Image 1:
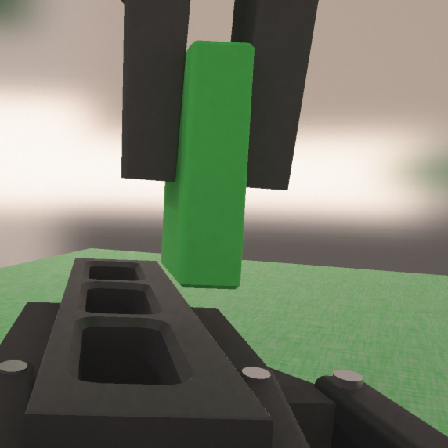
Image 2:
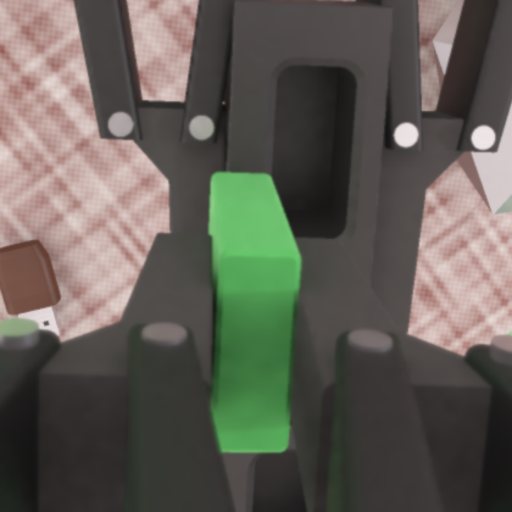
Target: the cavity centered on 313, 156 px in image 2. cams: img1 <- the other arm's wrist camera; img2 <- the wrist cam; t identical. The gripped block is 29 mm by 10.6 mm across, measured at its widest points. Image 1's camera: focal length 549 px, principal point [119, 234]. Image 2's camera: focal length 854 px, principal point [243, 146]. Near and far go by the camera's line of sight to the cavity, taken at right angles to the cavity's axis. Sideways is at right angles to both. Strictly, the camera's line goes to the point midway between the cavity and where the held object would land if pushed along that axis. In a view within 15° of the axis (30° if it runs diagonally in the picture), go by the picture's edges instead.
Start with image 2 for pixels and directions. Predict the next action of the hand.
Shift the gripped block 18.9 mm to the right and 9.1 mm toward the viewer. Then push it straight in.
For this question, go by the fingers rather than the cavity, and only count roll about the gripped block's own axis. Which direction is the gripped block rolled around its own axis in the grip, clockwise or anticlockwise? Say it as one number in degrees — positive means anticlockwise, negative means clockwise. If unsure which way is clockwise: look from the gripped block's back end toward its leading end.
0
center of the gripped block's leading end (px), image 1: [195, 275]
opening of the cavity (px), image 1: [125, 343]
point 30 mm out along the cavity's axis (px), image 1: [133, 161]
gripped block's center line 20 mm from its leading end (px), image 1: [201, 172]
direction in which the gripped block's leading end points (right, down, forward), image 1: [-0.04, 1.00, 0.08]
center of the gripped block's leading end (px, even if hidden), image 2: [237, 251]
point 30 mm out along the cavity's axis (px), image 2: [341, 199]
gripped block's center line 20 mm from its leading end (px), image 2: [244, 294]
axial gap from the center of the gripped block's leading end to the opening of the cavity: 9.3 mm
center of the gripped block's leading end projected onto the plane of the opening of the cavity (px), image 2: [234, 234]
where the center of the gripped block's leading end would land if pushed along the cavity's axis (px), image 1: [193, 322]
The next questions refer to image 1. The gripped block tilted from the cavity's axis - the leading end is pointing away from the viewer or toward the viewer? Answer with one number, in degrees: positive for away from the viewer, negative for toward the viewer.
-1
